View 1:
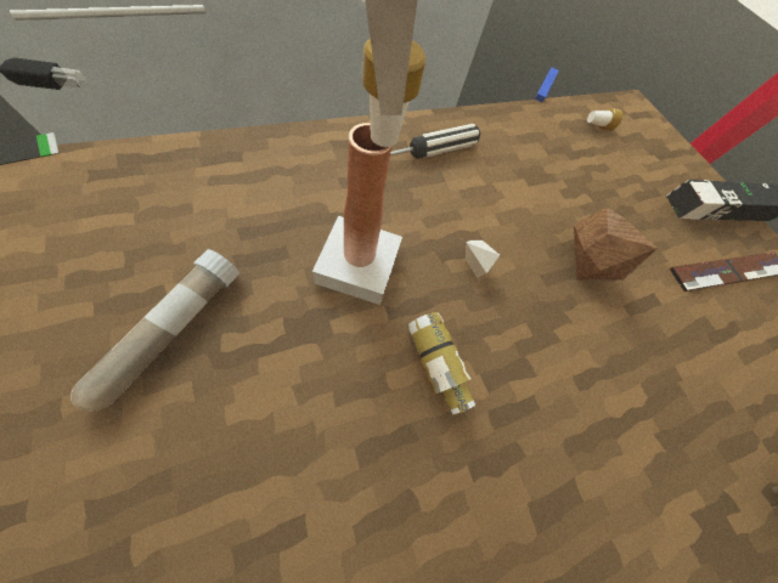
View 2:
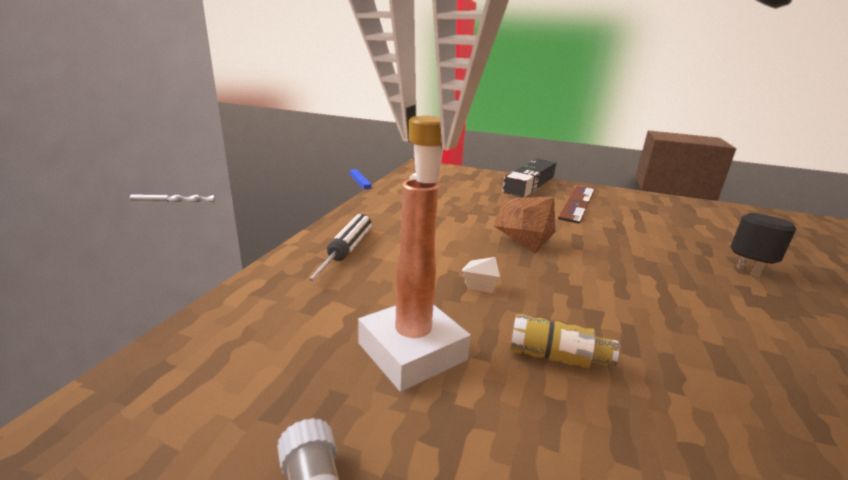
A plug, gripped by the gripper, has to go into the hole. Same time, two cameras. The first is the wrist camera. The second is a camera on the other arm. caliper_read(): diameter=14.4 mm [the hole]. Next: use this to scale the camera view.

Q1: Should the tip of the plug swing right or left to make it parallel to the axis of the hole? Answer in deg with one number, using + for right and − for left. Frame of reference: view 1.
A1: 0
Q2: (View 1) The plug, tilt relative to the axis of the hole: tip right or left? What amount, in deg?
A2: 0°
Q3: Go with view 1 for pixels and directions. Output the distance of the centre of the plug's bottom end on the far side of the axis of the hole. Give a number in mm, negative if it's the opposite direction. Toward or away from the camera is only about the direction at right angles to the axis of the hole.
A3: 0
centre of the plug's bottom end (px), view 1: [384, 137]
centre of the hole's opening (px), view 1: [370, 137]
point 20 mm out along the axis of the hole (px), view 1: [375, 83]
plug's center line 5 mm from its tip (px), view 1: [385, 125]
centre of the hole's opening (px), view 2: [420, 183]
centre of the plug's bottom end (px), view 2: [427, 179]
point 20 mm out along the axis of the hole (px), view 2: [422, 142]
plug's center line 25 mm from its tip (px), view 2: [429, 128]
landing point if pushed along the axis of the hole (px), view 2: [427, 181]
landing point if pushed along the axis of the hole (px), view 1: [383, 139]
